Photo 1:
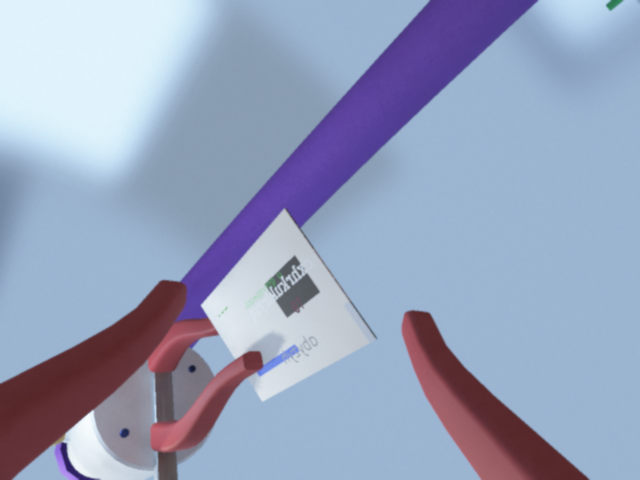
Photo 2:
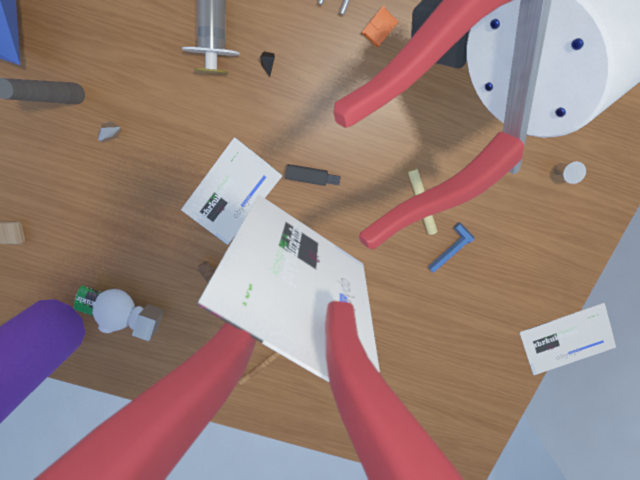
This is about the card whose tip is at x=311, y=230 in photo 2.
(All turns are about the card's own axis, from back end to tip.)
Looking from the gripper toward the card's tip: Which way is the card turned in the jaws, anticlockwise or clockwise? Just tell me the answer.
clockwise
